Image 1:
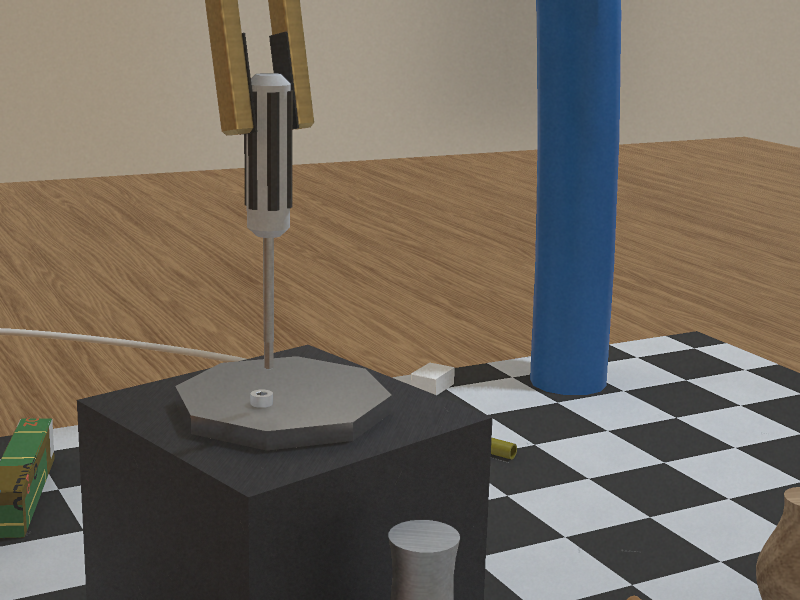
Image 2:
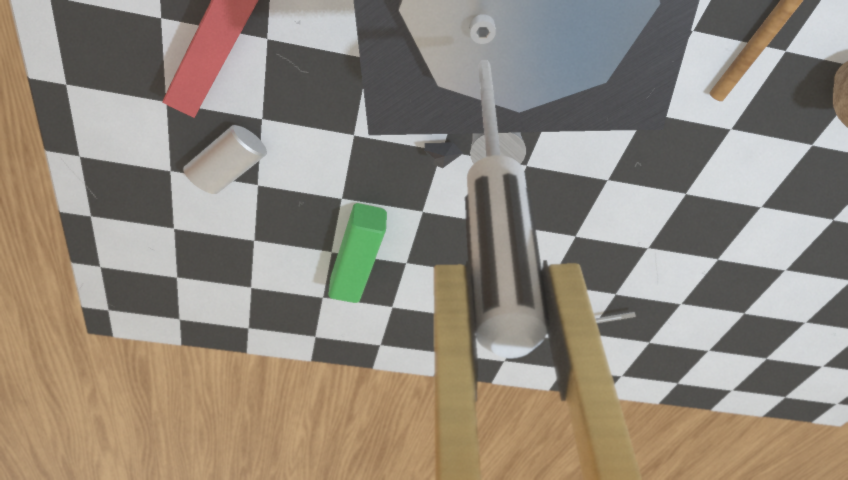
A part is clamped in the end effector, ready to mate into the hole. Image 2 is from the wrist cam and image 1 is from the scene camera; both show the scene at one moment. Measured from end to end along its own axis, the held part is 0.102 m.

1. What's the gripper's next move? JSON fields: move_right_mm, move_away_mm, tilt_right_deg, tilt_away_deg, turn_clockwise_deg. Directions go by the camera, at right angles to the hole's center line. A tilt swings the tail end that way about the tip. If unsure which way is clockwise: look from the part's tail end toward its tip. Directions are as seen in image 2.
{"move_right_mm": 0.5, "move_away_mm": -4.3, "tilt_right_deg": 0, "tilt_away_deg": 0, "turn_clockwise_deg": -1}
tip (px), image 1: [268, 368]
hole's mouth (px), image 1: [261, 393]
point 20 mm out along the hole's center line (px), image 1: [261, 339]
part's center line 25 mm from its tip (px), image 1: [268, 299]
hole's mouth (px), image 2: [482, 32]
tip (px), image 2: [484, 64]
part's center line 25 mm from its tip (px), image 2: [489, 115]
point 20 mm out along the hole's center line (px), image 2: [486, 69]
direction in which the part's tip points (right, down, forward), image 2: [0.00, -0.74, 0.67]
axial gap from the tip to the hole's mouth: 11 mm
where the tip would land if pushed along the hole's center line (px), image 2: [482, 44]
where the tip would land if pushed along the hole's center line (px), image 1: [268, 396]
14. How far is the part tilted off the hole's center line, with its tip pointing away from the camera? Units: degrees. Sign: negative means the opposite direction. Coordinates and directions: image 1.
-0.1
